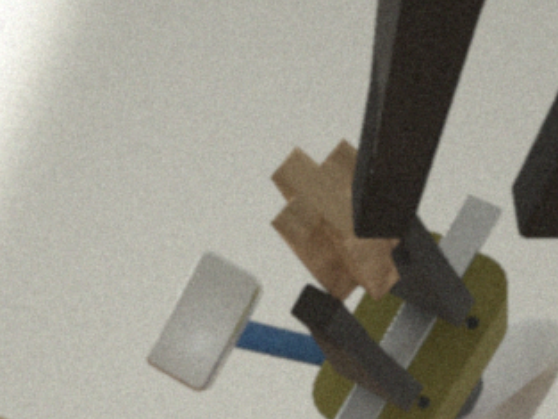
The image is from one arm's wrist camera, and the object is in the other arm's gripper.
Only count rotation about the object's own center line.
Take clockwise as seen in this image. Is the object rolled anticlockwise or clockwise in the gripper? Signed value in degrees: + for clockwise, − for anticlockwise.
14

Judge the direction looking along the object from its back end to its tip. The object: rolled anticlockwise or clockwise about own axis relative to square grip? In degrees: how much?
14 degrees anticlockwise
